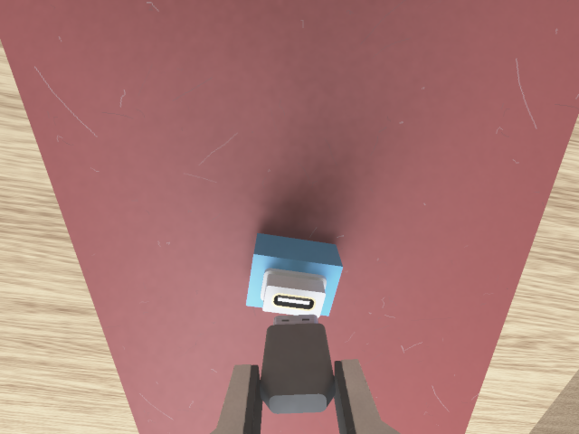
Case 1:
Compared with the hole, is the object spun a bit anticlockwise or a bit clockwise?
anticlockwise

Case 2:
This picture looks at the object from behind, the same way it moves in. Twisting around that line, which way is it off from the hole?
Counterclockwise.

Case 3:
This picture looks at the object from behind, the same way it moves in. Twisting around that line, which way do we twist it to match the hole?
Clockwise.

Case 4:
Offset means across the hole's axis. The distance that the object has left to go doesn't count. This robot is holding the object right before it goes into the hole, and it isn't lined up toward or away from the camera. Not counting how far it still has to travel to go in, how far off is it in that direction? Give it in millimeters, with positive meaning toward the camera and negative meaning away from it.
+3 mm

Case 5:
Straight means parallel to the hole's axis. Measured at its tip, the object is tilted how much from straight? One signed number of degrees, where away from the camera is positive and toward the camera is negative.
+10°

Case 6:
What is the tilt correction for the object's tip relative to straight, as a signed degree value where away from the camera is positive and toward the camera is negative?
-10°
